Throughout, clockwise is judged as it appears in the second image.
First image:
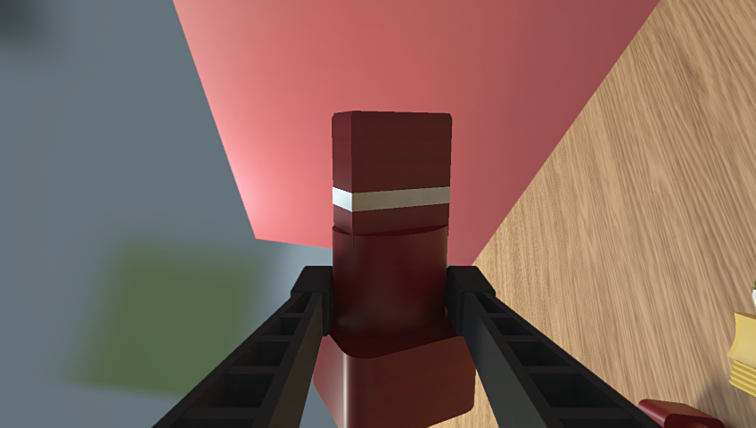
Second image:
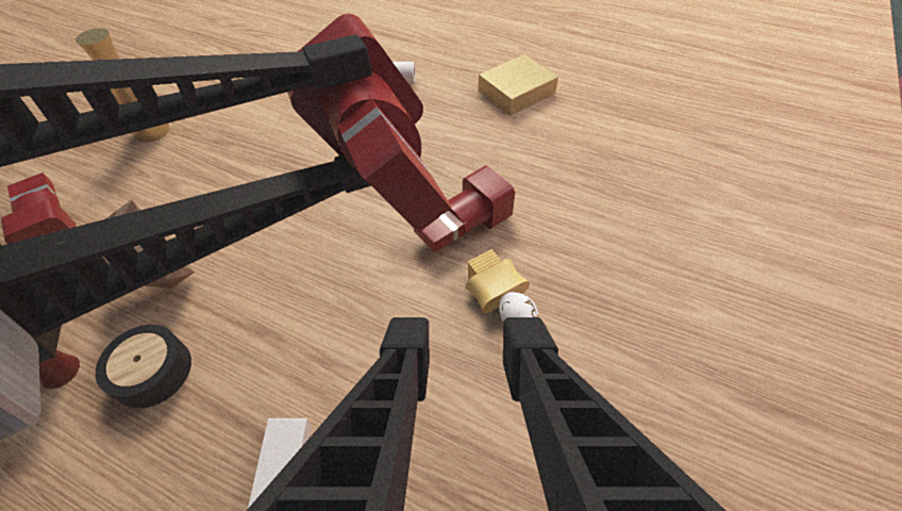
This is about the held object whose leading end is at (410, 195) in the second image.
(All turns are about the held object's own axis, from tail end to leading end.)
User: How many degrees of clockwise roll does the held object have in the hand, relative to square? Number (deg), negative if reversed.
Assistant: -26
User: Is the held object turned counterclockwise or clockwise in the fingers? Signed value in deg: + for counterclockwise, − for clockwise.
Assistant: 26
